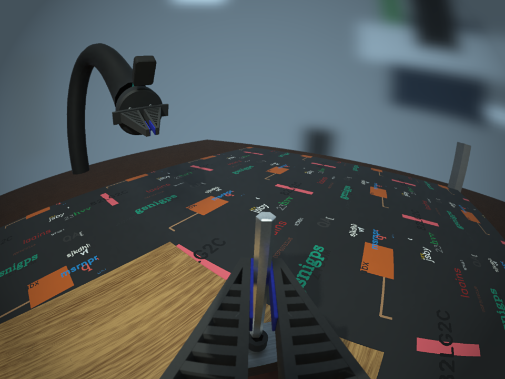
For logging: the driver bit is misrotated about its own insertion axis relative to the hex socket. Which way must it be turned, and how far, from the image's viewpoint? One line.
counterclockwise 14 degrees
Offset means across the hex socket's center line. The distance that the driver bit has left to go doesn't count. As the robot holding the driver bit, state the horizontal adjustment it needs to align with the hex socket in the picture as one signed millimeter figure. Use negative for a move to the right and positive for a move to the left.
-1.1 mm
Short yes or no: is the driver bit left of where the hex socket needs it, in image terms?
Yes
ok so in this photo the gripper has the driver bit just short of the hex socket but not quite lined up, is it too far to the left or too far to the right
too far to the left
